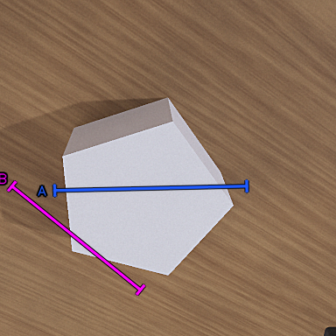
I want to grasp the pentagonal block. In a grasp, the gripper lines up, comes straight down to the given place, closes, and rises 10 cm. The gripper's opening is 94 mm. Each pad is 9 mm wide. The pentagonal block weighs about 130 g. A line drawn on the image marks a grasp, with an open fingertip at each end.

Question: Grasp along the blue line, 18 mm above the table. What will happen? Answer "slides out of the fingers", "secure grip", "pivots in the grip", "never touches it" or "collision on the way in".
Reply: secure grip
